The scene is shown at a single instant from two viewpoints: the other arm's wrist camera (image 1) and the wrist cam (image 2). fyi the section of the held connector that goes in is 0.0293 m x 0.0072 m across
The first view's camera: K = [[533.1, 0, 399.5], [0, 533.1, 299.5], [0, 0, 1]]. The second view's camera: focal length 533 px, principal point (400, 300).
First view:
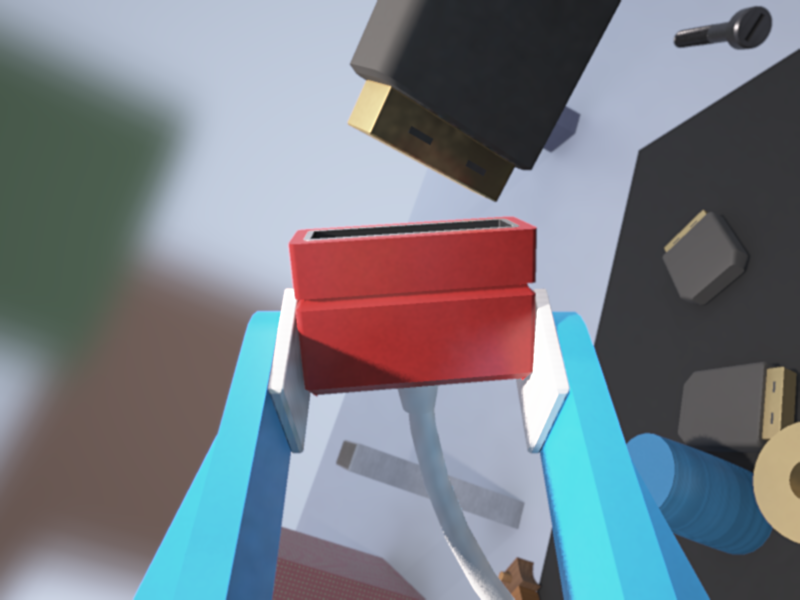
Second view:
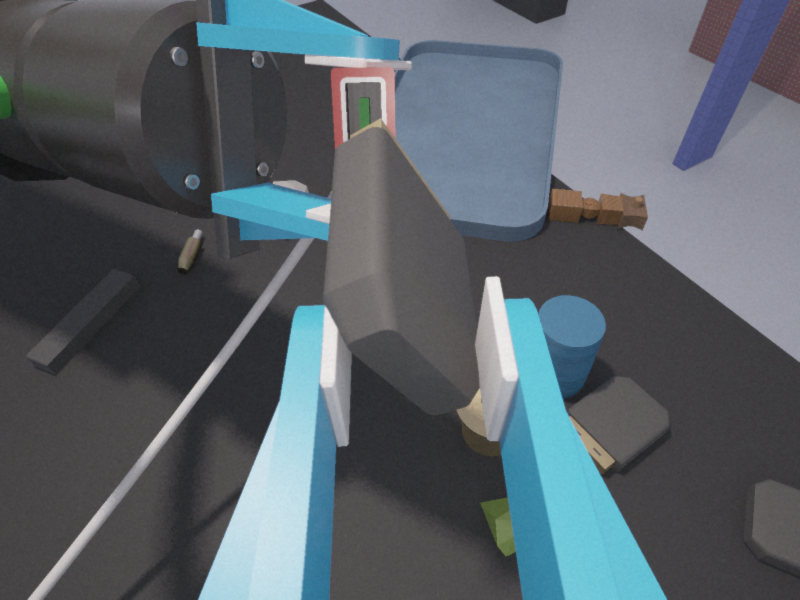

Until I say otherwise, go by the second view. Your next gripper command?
Swing the held connector's rear end 29° toward the top of the picture, pivoting on its leading end. Turn it 31° clockwise, as seen from its rear end. Move the held connector 8.4 mm to the left and 3.9 mm toward the top of the picture. Then slide it straight in.
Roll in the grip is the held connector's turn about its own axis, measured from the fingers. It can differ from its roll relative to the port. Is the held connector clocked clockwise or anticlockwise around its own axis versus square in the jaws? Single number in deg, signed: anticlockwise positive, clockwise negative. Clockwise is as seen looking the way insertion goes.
30
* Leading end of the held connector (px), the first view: (427, 166)
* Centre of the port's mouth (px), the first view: (410, 229)
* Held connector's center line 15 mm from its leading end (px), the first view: (470, 78)
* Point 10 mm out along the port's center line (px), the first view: (407, 161)
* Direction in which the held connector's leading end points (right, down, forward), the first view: [-0.44, 0.87, 0.21]
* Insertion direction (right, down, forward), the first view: [0.05, 0.96, 0.28]
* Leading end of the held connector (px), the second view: (403, 178)
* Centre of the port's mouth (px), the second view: (365, 154)
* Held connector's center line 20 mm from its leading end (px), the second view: (407, 246)
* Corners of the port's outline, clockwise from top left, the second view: (344, 82), (381, 81), (384, 219), (351, 220)
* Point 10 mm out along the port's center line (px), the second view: (363, 160)
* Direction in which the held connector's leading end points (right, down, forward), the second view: [-0.03, -0.78, 0.63]
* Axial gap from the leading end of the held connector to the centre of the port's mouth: 8.7 mm
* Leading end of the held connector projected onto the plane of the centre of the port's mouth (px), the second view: (403, 172)
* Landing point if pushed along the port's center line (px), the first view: (429, 219)
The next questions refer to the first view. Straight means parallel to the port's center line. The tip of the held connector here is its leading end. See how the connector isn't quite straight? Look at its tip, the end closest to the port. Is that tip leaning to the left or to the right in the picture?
Left
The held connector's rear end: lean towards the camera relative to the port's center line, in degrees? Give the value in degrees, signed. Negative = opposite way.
-4
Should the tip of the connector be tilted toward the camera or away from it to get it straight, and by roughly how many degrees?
Away from the camera, 4°
